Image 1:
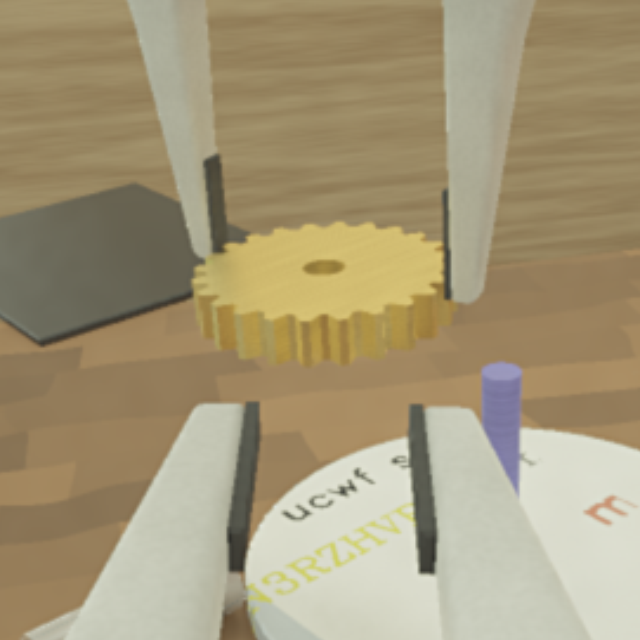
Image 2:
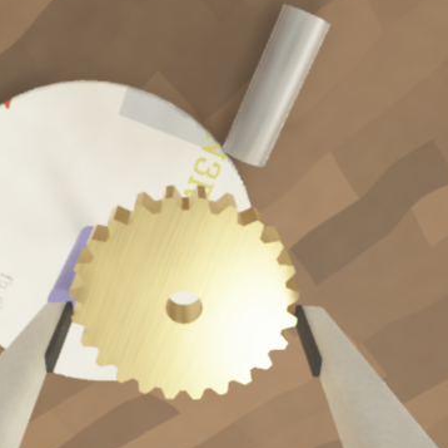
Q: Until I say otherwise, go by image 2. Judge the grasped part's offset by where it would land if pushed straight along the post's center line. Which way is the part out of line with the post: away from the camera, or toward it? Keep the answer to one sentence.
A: It is out of line toward the camera.
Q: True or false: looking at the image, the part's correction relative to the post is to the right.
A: False
